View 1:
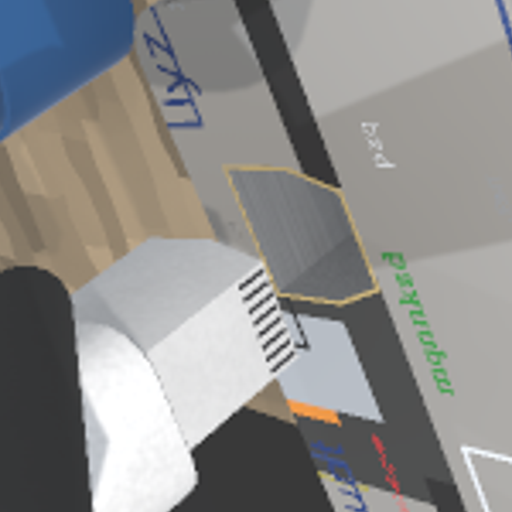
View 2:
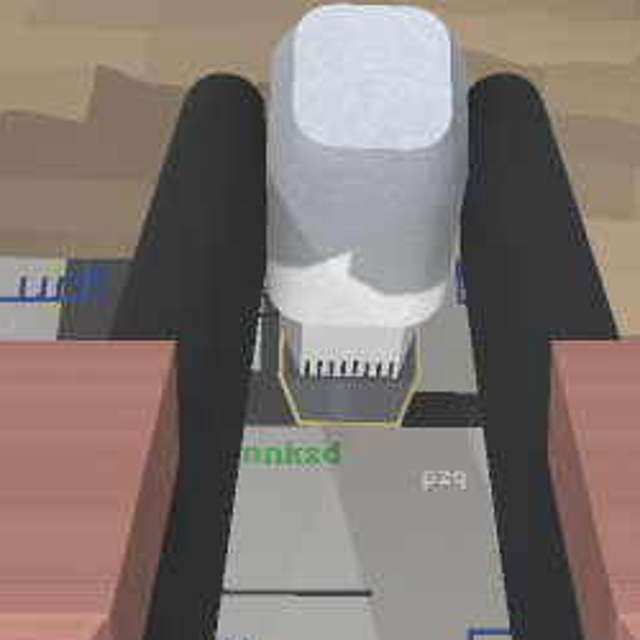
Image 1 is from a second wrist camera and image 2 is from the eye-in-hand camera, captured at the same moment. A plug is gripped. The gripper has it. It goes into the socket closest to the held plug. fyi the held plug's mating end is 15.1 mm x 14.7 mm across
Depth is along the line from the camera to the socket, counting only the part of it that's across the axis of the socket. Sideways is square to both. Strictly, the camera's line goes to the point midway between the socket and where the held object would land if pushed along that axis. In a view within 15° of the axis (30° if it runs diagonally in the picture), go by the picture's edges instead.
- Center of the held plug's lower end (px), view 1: (227, 304)
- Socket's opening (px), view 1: (303, 236)
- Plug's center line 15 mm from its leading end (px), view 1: (123, 386)
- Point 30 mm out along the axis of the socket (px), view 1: (93, 405)
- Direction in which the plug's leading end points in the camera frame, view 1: [0.72, -0.52, 0.46]
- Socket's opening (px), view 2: (349, 363)
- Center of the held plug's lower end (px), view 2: (348, 316)
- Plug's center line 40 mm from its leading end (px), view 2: (367, 123)
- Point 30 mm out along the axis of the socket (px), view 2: (347, 219)
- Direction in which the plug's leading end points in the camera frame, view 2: [-0.05, 0.54, 0.84]
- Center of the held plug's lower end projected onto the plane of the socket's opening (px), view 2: (349, 372)
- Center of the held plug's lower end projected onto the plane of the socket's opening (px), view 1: (310, 237)

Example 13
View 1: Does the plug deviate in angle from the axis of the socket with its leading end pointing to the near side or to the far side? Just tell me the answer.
Far side

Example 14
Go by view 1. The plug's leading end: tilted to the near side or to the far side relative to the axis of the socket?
Far side

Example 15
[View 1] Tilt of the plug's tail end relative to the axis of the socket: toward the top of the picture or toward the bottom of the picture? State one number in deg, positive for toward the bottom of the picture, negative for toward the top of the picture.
0

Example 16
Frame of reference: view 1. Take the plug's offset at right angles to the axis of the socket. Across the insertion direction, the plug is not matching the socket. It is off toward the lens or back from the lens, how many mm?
Toward the lens, 1 mm.
